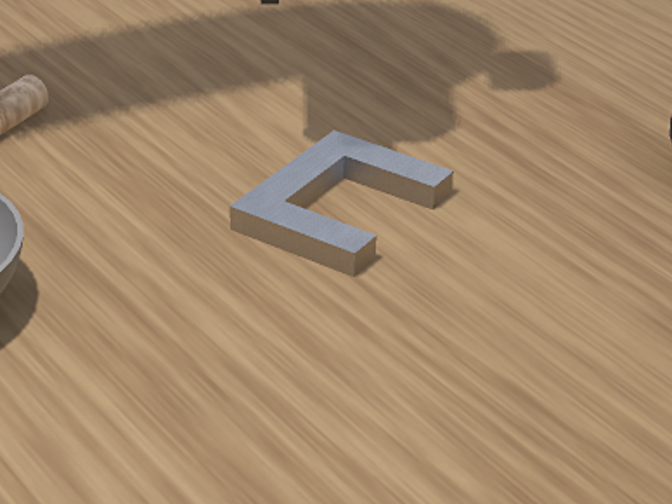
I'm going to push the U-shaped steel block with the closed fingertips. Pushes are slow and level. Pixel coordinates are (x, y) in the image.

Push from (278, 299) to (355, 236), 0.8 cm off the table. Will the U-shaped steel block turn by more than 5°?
Yes.
